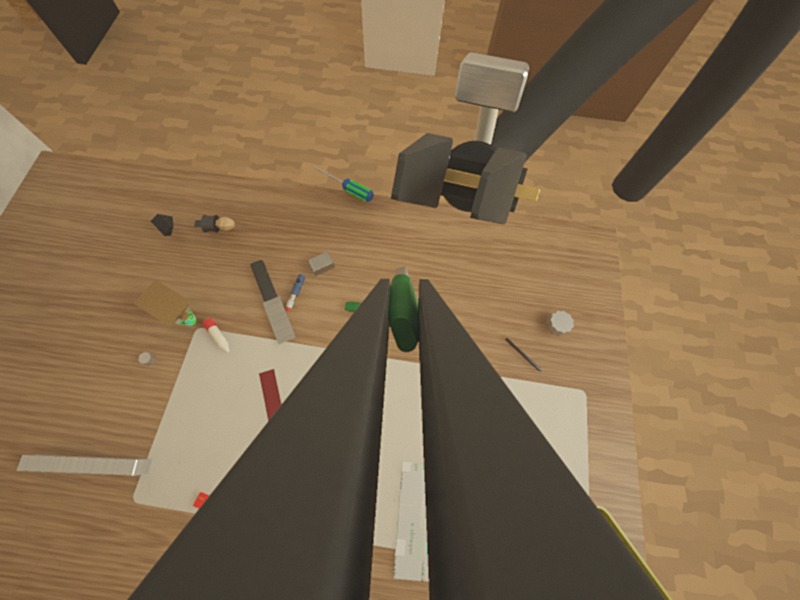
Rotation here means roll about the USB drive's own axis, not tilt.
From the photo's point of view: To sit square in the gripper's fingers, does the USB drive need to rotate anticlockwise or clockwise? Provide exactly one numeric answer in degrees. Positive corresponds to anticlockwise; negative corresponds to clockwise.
-18

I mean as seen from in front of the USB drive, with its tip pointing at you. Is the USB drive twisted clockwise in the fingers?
yes

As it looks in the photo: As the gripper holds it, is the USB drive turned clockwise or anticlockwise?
anticlockwise

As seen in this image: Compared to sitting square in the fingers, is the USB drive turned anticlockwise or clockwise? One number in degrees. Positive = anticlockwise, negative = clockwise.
18
